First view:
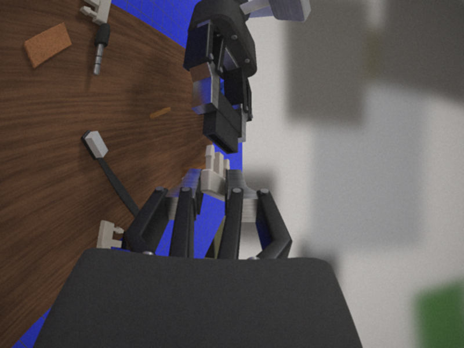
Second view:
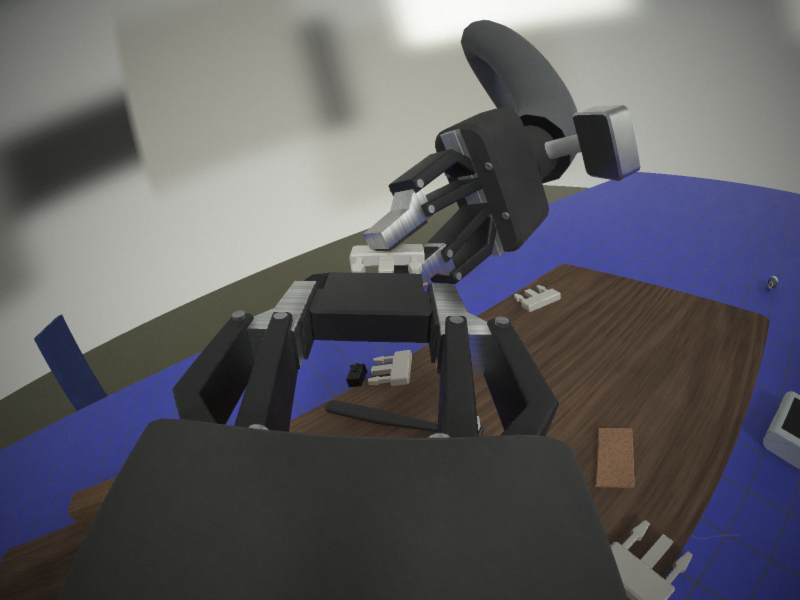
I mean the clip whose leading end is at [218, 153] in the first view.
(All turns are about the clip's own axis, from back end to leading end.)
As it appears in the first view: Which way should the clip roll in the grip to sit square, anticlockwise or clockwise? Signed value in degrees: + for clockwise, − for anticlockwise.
22

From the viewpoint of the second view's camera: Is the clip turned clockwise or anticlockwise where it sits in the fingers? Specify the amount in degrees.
Clockwise, 22°

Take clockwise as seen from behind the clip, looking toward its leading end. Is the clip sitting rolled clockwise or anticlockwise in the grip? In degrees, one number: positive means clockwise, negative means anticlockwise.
-22

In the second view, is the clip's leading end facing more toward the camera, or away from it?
Toward

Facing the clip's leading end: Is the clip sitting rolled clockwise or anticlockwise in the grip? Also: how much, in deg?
Clockwise, 22°
